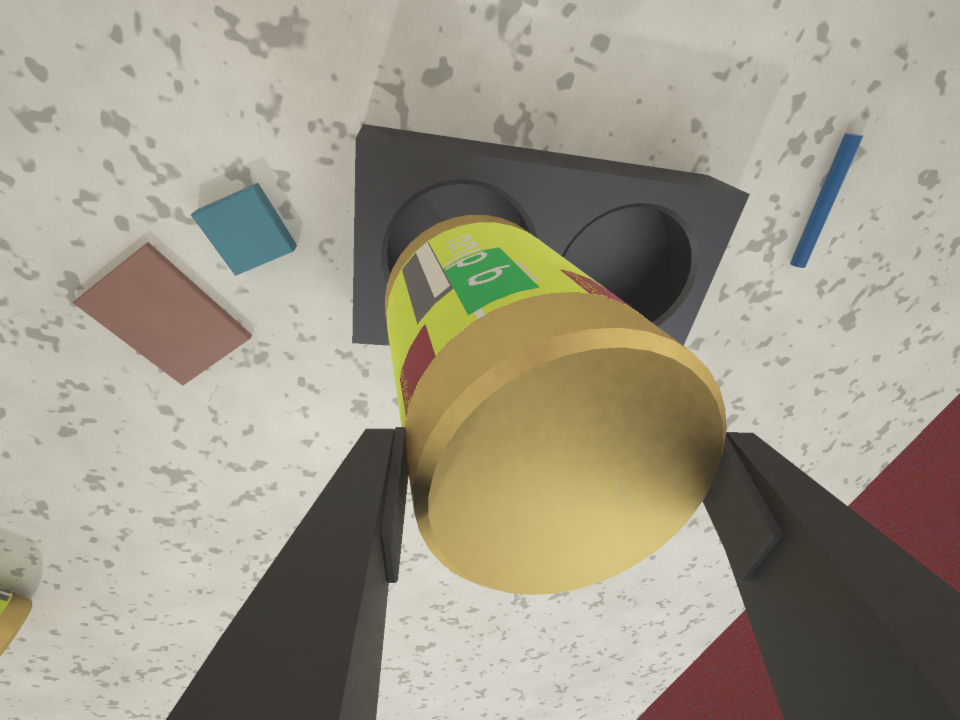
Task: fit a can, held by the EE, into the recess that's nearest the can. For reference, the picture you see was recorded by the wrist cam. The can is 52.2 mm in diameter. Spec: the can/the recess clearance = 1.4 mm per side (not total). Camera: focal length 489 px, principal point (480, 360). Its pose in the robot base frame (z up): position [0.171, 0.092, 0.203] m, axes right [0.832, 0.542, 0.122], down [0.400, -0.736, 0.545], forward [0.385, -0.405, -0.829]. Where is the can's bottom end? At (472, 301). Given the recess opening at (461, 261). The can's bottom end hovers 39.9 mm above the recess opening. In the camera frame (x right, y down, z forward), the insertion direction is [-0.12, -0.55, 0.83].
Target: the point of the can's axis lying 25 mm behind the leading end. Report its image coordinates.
(492, 335)
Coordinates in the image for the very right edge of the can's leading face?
(546, 279)
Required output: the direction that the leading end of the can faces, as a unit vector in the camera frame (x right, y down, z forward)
[-0.22, -0.45, 0.87]
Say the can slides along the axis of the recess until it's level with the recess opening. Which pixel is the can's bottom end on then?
(460, 253)
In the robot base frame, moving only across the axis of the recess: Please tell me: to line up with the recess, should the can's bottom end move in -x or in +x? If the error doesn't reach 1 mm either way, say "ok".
+x
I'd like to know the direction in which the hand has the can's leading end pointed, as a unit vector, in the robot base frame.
[-0.03, -0.14, -0.99]
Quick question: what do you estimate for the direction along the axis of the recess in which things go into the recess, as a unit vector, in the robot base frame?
[0.00, 0.00, -1.00]
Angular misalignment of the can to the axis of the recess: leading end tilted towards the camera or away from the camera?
away
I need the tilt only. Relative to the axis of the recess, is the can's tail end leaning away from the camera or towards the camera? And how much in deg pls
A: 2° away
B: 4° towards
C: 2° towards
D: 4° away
B
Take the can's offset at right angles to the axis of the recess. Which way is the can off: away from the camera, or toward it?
toward
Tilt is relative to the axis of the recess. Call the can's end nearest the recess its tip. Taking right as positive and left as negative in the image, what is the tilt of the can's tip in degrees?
-7°
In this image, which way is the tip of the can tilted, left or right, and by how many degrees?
Left, 7 degrees
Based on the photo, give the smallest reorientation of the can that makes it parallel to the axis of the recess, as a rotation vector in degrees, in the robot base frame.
[8, -2, 0]
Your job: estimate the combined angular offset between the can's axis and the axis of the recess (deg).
8
